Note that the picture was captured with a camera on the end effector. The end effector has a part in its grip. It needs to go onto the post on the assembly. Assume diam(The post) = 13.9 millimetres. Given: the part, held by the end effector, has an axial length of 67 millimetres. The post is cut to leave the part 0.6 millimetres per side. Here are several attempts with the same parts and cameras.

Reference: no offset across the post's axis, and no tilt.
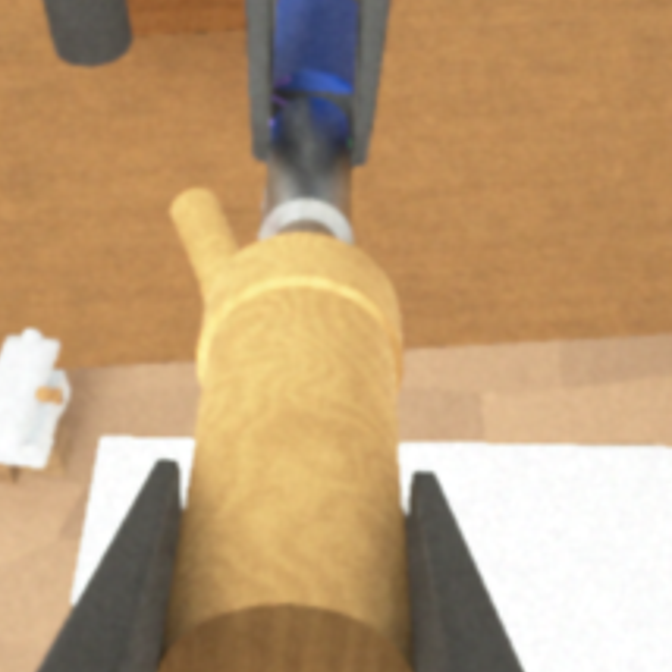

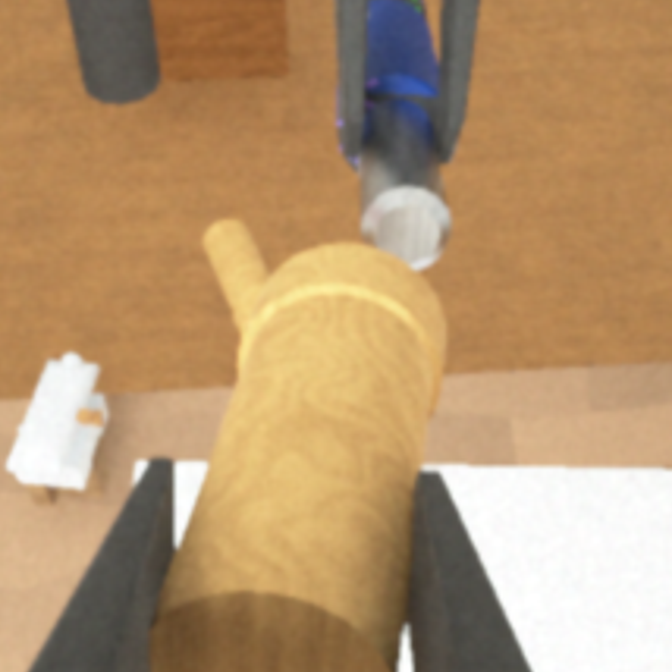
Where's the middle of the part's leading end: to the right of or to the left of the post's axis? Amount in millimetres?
9 mm left
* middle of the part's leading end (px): (349, 331)
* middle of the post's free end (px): (406, 235)
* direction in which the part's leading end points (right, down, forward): [0.13, -0.57, 0.81]
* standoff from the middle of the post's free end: 30 mm

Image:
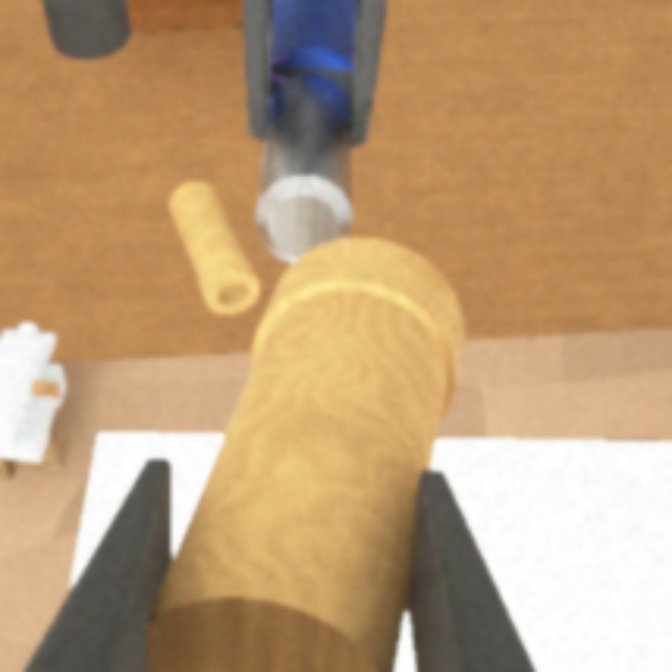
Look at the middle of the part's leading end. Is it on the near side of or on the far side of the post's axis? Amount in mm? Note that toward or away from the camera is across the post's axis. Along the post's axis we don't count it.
6 mm to the far side
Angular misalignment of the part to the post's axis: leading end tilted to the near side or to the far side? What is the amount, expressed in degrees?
1° to the far side
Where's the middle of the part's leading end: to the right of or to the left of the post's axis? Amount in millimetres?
9 mm right
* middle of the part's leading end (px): (366, 325)
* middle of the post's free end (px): (303, 227)
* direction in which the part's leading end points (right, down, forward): [0.17, -0.59, 0.79]
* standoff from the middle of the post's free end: 18 mm

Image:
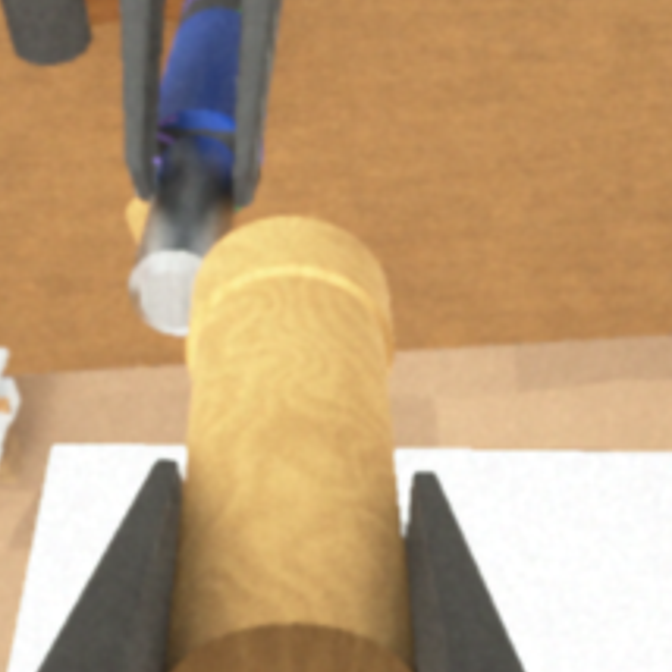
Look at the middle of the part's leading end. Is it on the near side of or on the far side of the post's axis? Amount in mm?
10 mm to the near side
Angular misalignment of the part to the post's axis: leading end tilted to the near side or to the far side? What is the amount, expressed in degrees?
3° to the near side
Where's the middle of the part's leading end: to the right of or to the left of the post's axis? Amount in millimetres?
16 mm right
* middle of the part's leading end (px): (290, 302)
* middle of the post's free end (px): (174, 300)
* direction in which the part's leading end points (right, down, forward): [-0.02, -0.65, 0.76]
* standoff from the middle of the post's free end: 14 mm

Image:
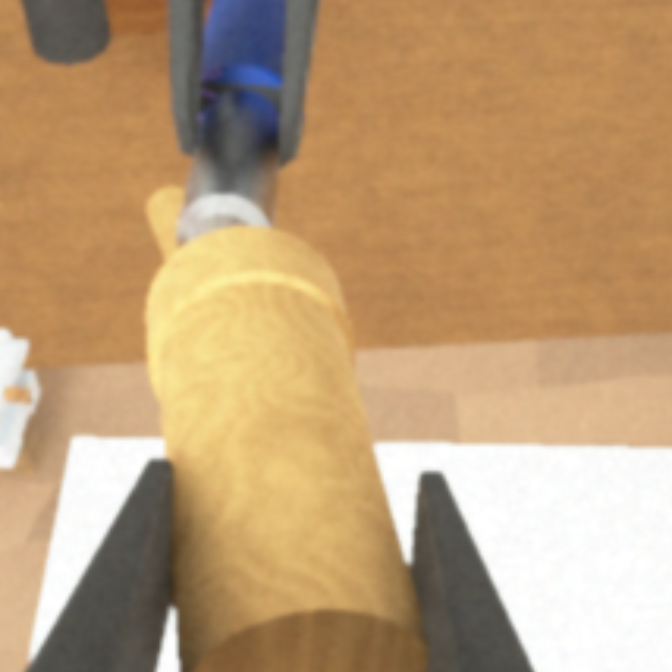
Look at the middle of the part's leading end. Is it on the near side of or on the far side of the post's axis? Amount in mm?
0 mm
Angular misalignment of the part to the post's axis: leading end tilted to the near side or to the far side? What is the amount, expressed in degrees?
0°
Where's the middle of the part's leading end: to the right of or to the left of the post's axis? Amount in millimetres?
4 mm right
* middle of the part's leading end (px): (245, 312)
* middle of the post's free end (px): (223, 245)
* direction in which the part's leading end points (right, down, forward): [-0.14, -0.62, 0.77]
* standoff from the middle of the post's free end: 17 mm
